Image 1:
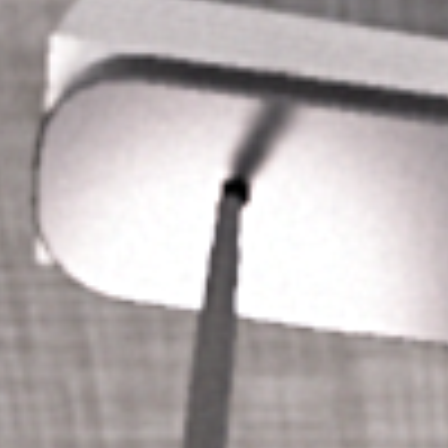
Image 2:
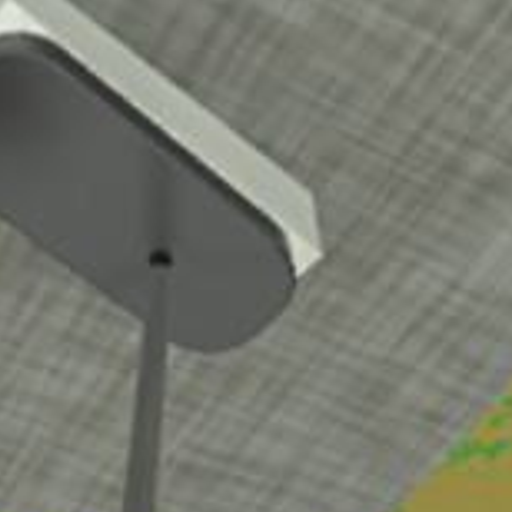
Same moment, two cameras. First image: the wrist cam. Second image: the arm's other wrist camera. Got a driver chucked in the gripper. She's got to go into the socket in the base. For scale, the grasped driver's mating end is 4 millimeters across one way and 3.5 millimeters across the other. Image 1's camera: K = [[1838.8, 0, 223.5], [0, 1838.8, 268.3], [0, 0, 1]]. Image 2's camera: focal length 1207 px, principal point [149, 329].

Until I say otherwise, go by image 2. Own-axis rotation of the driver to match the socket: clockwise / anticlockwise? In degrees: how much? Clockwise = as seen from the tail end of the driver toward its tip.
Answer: Can't tell exactly from this view: somewhere between 16° clockwise and 15° anticlockwise. A closer look or another angle would help.

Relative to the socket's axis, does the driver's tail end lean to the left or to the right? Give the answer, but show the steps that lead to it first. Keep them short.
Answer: Tip at [161, 274]
50 mm back along its center line: [145, 440]
If it were straight, that would be at [156, 473]
The difference has a component of 11.9 px to the left
At about 7.6 px/mm, that's 11.9 / 7.6 = 1.6 mm
Its tail end leans asin(1.6 / 50) = 2° that way, so its tip points to the right
Final answer: left

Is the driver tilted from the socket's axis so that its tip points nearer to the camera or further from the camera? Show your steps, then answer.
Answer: If it were straight, the driver would be seen about 32° from end-on
It's seen about 26° from end-on
Its tail end leans 32 - 26 = 6° nearer to the camera, so its tip points further from the camera
Final answer: further

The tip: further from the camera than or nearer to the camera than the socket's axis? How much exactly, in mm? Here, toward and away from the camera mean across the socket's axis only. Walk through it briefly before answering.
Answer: Image 2: tip at [161, 274], socket at [160, 259]
Image 1: tip at [229, 209], socket at [235, 192]
Let g be the gap along the axis, d the offset away from image 2's camera, and s the offset to the right in image 2
s ≈ 0.2 mm
In image 2 it looks 2.4 mm out along the axis: 0.52 g + 0.85 d = 2.4
In image 1 it looks 2.0 mm out along the axis: 0.39 g - 0.56 d + 0.74 s = 2.0
Solving: g = 4.7 mm, d = 0.0 mm
Final answer: 0.0 mm
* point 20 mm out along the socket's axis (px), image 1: [210, 263]
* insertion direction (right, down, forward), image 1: [0.14, -0.40, 0.90]
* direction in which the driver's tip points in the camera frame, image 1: [0.05, -0.47, 0.88]
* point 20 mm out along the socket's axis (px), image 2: [158, 326]
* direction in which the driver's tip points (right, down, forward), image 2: [0.05, -0.47, 0.88]
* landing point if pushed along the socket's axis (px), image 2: [161, 259]
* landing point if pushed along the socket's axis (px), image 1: [235, 193]
